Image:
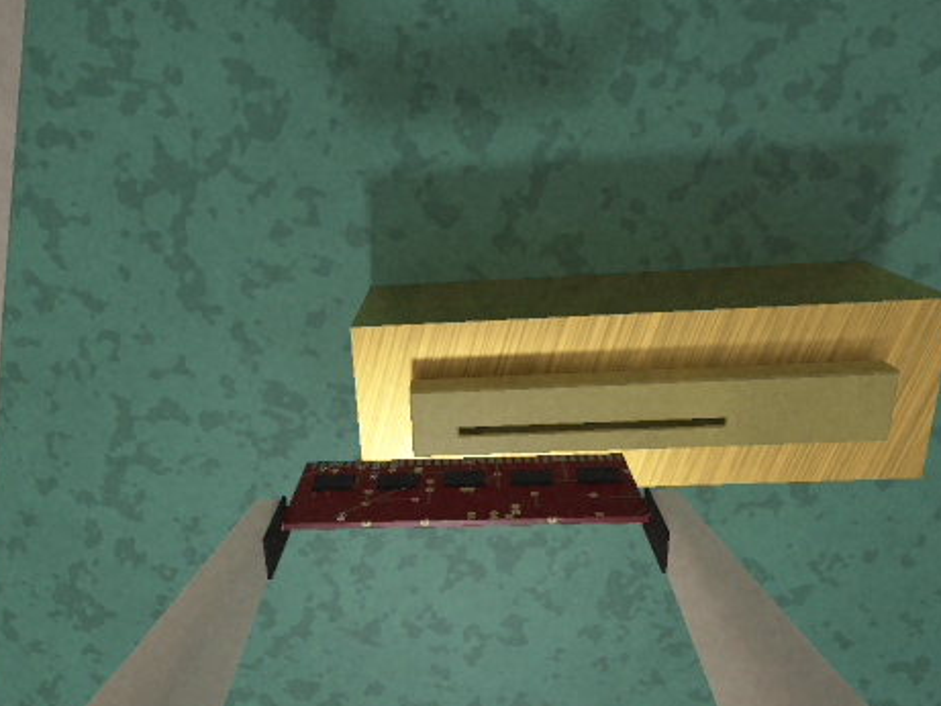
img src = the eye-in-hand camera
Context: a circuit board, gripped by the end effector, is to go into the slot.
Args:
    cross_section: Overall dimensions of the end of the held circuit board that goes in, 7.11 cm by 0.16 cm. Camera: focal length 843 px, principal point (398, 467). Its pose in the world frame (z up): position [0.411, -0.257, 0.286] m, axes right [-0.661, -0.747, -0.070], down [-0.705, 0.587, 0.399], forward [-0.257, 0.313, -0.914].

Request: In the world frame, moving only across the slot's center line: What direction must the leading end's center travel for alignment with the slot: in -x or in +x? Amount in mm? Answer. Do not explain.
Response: 28.3 mm -x

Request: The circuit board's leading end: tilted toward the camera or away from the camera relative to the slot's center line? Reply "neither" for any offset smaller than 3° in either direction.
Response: neither

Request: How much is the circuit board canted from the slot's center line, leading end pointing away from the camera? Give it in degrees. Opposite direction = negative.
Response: 0

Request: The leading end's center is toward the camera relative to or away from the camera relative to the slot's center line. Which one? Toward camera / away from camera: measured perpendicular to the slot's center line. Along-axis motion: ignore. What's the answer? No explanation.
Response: Toward

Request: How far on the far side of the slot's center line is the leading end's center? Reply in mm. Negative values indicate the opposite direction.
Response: -15.2

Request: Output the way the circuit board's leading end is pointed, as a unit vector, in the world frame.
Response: [0.00, 0.00, -1.00]

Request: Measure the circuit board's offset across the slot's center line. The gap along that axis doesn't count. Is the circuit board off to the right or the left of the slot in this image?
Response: The left

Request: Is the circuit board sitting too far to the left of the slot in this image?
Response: Yes

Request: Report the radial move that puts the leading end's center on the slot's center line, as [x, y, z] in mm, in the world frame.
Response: [-28.3, -21.8, 0.0]
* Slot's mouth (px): (590, 427)
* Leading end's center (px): (462, 460)
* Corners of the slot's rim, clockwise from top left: (461, 428), (722, 418), (722, 426), (462, 435)
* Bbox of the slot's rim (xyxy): [461, 418, 722, 435]
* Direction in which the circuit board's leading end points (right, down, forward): [0.07, -0.40, 0.91]
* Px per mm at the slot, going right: 3.8
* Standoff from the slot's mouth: 41.7 mm
